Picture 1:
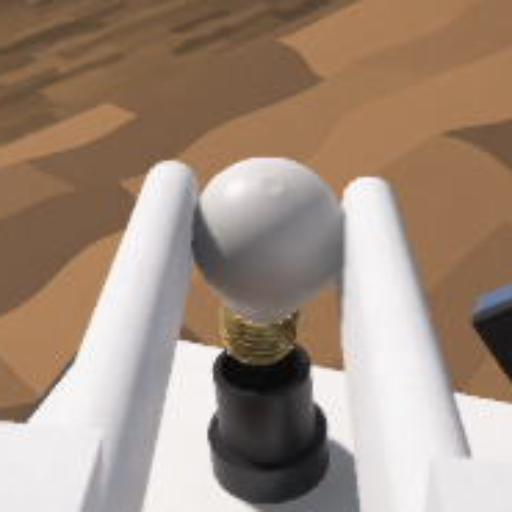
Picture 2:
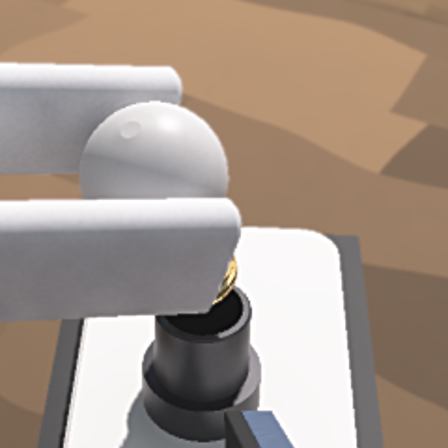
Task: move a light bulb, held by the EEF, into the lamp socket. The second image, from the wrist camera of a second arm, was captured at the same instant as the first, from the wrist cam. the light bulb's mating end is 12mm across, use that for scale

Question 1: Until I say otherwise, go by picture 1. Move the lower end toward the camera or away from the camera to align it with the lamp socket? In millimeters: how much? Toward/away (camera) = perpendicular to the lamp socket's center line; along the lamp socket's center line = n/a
Away, 0.1 mm
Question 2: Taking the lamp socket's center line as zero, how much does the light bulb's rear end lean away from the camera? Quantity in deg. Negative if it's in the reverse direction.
-21
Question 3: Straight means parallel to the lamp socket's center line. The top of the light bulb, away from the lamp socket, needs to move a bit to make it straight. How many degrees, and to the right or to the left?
6° to the left
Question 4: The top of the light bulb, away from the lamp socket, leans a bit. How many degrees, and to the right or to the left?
6° to the right
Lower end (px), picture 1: (258, 333)
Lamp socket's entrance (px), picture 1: (261, 364)
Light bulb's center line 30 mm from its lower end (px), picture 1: (269, 212)
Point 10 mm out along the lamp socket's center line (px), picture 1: (256, 313)
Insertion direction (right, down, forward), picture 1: [0.08, 0.88, 0.48]
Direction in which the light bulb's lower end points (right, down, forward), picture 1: [-0.05, 0.66, 0.75]
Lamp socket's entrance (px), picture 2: (202, 306)
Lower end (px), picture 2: (202, 276)
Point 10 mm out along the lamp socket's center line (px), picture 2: (203, 257)
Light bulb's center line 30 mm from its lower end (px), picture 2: (143, 155)
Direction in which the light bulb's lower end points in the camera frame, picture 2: [0.32, 0.68, 0.66]
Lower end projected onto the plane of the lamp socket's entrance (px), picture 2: (201, 306)
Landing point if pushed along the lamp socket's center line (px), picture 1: (261, 365)
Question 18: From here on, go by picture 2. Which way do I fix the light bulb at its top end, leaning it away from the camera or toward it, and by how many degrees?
Away from the camera, 14°
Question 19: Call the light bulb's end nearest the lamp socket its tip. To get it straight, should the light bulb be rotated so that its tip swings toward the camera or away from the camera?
Toward the camera
